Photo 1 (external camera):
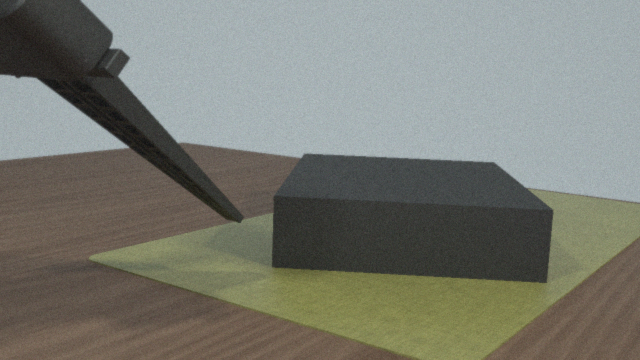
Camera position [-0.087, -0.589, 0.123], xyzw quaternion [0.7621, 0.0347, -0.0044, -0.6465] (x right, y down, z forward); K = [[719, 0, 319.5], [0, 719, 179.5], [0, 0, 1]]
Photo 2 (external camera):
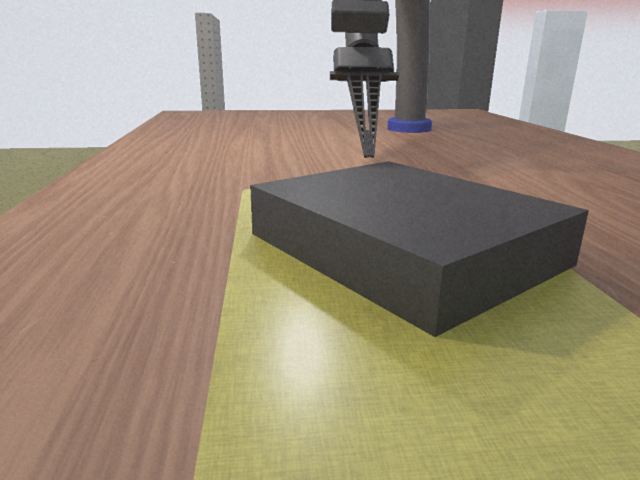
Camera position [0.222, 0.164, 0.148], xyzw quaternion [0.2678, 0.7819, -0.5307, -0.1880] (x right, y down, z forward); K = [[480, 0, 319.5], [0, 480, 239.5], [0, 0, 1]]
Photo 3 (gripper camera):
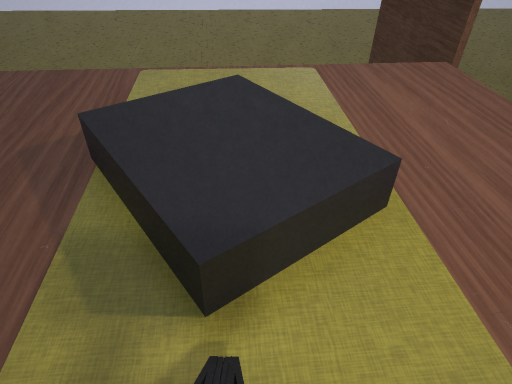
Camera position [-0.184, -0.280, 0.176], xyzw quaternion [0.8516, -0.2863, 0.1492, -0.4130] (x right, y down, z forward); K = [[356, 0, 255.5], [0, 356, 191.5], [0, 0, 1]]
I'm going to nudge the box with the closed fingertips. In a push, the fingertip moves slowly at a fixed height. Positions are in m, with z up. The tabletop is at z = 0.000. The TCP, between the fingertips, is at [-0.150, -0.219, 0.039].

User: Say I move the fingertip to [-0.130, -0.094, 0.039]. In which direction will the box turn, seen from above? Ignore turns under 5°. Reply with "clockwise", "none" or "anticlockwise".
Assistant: none

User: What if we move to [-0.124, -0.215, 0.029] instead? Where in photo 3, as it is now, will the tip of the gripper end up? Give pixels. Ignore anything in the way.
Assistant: [269, 330]

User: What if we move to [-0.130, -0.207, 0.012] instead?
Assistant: [246, 343]

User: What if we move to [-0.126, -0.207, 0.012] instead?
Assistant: [253, 339]

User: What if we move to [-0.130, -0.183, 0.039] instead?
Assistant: [217, 276]
